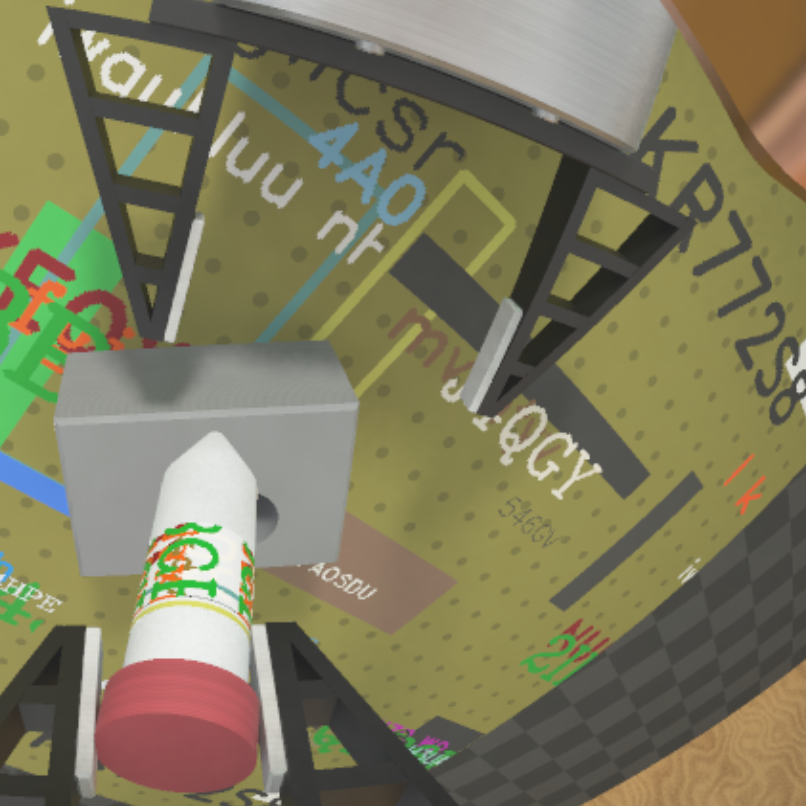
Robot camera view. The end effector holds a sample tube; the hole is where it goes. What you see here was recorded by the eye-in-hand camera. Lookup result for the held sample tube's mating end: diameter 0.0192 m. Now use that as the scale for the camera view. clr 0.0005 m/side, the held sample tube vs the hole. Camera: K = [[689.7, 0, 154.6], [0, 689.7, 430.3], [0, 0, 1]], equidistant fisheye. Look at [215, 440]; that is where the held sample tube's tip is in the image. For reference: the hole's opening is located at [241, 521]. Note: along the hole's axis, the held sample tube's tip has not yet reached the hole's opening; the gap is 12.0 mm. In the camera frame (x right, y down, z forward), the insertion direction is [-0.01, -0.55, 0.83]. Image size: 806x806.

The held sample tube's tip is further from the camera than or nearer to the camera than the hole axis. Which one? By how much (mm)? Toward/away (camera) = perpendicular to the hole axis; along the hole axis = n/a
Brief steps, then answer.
Tip at [215, 440], hole at [241, 521]
Gap along the axis ≈ 12.0 mm
Pushed straight in, it lands at [211, 411]
Its miss has a component of 112.4 px nearer to the camera
Scale that way ≈ 3.18 px/mm
Offset = 112.4 / 3.18 = 35.3 mm
=> nearer, 35.3 mm
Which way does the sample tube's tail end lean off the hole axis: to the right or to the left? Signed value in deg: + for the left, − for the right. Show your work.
Tip at [215, 440]
50 mm back along its center line: [193, 612]
If it were straight, that would be at [238, 612]
The difference has a component of 44.3 px to the left
At about 6.07 px/mm, that's 44.3 / 6.07 = 7.3 mm
Its tail end leans asin(7.3 / 50) = 8° that way, so its tip points to the right
=> 8
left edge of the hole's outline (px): [203, 526]
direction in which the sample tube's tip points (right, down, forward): [0.14, -0.55, 0.82]
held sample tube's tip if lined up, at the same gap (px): [246, 552]
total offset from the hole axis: 35.5 mm
